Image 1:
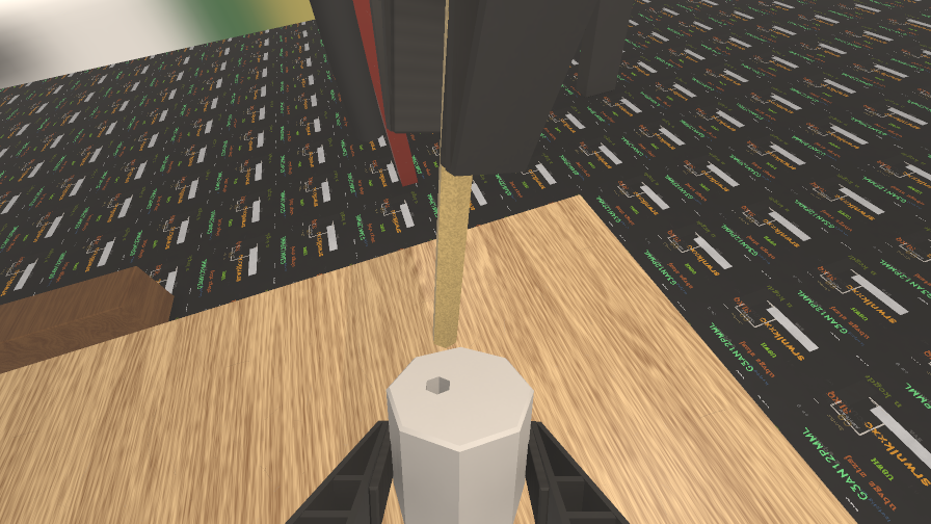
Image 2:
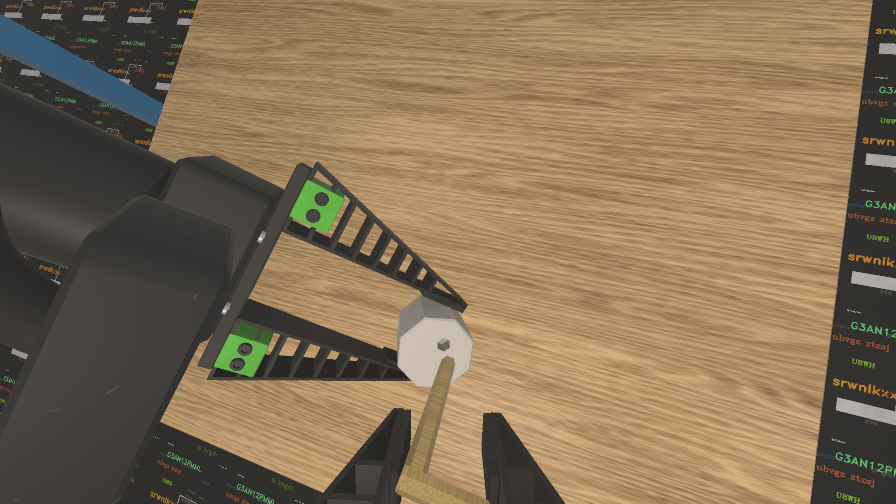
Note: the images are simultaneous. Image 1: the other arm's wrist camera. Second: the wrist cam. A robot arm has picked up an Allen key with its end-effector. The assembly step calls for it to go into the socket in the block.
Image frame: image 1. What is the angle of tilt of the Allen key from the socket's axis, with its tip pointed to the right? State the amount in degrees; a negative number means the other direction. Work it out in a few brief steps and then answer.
Tip at (444, 339)
30 mm back along its center line: (450, 241)
If it were straight, that would be at (443, 224)
The difference has a component of 6.6 px to the right
At about 4.65 px/mm, that's 6.6 / 4.65 = 1.4 mm
Its tail end leans asin(1.4 / 30) = 3° that way, so its tip points to the left
Answer: -3
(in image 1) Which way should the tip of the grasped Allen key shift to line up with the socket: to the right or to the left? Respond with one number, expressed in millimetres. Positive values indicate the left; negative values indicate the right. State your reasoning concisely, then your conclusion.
Tip at (444, 339), socket at (438, 385)
Gap along the axis ≈ 13.4 mm
Pushed straight in, it lands at (444, 382)
Its miss has a component of 6.7 px to the right
Scale that way ≈ 3.78 px/mm
Offset = 6.7 / 3.78 = 1.8 mm
Answer: +1.8
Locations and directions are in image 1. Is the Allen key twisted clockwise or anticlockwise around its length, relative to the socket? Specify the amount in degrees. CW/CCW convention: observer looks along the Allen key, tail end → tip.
9° anticlockwise
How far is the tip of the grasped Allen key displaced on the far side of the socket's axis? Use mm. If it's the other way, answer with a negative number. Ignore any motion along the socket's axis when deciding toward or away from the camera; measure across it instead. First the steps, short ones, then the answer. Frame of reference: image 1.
Image 1: tip at (444, 339), socket at (438, 385)
Image 2: tip at (448, 362), socket at (443, 344)
Let g be the gap along the axis, d the offset away from image 1's camera, and s the offset to the right in image 1
s ≈ 1.8 mm
In image 1 it looks 11.0 mm out along the axis: 0.77 g + 0.64 d - 0.01 s = 11.0
In image 2 it looks -0.3 mm across the axis (right is positive): 0.75 d - 0.66 s = -0.3
Solving: g = 13.3 mm, d = 1.2 mm
Answer: +1.2
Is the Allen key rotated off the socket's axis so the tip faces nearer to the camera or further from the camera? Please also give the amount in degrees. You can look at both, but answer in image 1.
16° further
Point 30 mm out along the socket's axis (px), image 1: (436, 281)
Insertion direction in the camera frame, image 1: [-0.01, 0.93, 0.36]
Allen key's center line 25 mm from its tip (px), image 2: (439, 389)
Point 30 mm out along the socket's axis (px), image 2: (453, 377)
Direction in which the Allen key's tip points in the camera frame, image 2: [0.13, -0.11, 0.99]
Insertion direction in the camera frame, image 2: [-0.15, -0.19, 0.97]
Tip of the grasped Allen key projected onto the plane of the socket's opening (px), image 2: (444, 348)
